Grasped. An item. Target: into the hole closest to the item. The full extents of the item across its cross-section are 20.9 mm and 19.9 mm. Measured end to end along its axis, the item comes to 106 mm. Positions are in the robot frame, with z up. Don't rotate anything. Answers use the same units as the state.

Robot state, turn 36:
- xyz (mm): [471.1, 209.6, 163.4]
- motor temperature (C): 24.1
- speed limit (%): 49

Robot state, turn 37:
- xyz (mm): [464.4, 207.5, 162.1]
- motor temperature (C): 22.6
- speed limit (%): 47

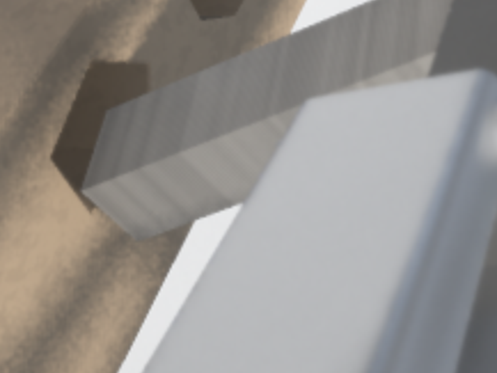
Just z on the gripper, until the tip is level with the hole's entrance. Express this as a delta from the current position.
[0.0, 0.0, -7.2]
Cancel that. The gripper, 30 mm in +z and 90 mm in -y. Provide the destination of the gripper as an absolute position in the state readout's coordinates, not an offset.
[464.4, 117.5, 192.1]
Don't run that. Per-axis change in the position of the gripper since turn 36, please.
[-6.7, -2.1, -1.3]
